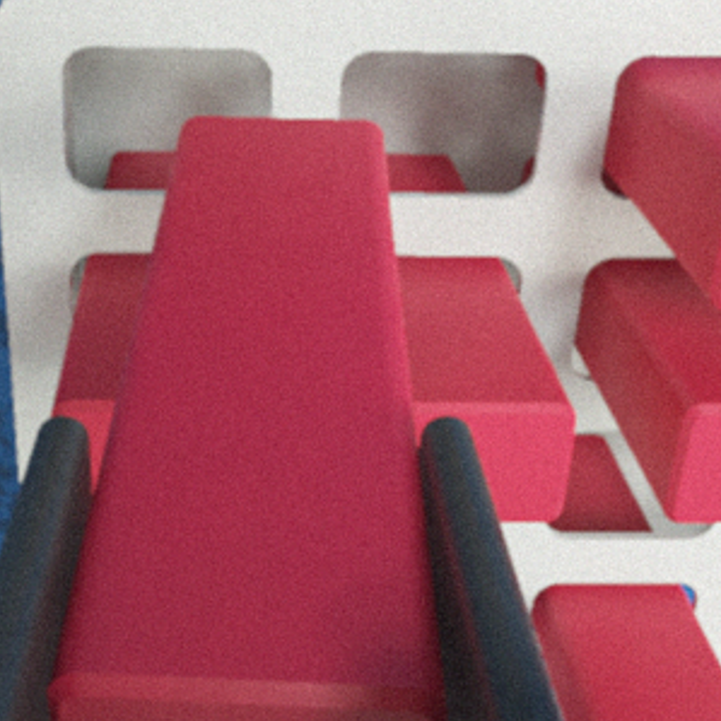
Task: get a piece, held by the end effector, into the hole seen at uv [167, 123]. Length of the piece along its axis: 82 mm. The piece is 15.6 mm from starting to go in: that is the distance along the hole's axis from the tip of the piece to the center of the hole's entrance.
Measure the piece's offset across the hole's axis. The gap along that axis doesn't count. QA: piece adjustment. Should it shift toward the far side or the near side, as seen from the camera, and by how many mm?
Near side, 1.7 mm

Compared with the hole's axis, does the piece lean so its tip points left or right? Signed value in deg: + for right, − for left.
+4.3

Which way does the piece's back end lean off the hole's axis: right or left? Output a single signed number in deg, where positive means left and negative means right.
+4.3

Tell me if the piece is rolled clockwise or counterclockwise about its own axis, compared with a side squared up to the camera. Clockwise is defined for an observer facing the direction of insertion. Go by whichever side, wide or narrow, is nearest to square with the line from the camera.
counterclockwise

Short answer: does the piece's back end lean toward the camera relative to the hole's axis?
no

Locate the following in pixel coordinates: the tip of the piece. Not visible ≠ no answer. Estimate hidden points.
[280, 178]

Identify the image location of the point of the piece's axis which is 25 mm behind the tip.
[274, 289]

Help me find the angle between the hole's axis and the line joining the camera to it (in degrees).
21.1

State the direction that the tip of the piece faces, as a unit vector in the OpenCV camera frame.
[0.05, -0.48, 0.87]

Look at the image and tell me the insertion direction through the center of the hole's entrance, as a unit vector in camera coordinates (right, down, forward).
[-0.03, -0.39, 0.92]

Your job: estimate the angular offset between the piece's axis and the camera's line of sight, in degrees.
29.6

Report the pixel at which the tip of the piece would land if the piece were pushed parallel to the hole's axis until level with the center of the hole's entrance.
[275, 134]
